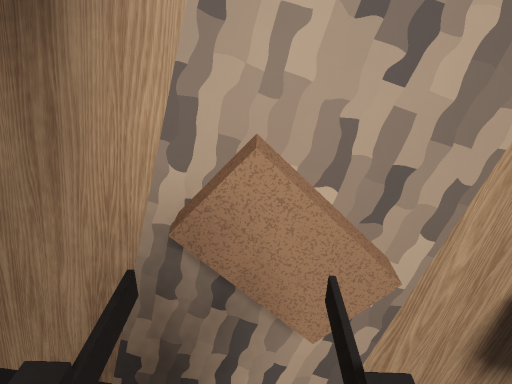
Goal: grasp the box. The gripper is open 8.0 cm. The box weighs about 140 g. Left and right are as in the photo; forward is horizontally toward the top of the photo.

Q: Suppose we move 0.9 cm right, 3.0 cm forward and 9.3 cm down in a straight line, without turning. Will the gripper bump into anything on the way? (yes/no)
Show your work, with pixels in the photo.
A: Path of the gripper's tip: (231, 285) to (256, 148)
Height above the table: 13.9 cm to 4.6 cm
Nothing is in the way.
Answer: no
